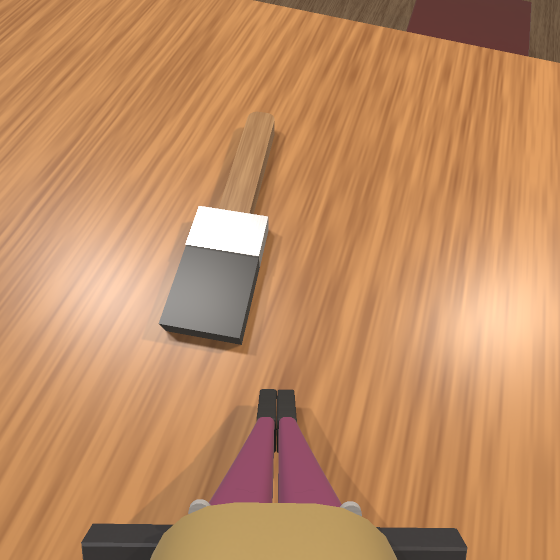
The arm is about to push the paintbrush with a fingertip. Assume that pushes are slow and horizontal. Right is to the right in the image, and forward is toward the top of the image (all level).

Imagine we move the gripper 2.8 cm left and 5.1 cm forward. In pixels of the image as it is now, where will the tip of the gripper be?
[222, 299]

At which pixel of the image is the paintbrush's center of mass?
[232, 225]

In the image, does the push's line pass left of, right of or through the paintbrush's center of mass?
Left of it

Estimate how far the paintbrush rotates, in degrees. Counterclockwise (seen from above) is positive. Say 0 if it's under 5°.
-8
